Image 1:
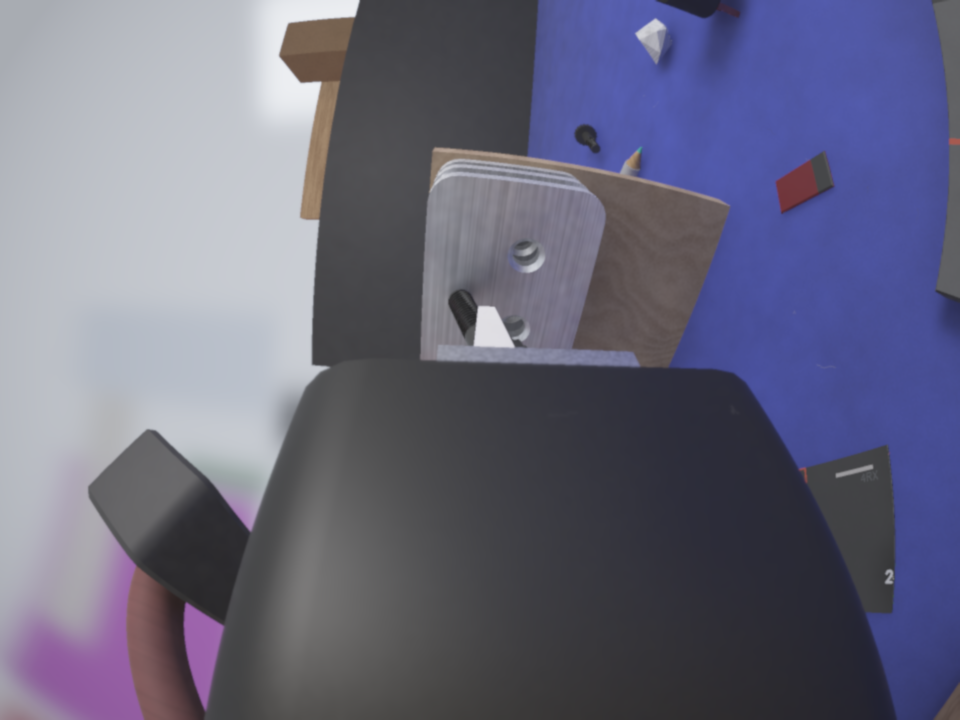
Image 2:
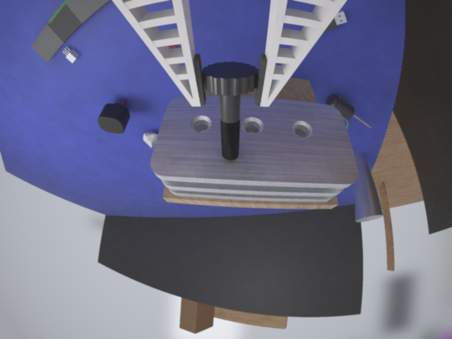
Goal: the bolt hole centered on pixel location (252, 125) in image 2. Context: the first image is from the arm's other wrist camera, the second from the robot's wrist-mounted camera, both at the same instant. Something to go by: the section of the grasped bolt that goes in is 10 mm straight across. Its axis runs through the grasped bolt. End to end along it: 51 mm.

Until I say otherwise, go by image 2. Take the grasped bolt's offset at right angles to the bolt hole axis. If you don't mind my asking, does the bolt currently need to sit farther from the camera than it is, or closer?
farther

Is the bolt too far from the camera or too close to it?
Too close to the camera, by 24 mm.

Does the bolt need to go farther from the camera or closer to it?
Farther from the camera, by 24 mm.

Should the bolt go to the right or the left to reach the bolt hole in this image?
The right

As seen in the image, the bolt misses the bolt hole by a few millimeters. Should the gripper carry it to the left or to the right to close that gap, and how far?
To the right, 12 mm

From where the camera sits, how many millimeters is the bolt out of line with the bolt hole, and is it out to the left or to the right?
12 mm, to the left

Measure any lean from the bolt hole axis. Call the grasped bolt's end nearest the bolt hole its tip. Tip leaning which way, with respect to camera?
Toward the camera.
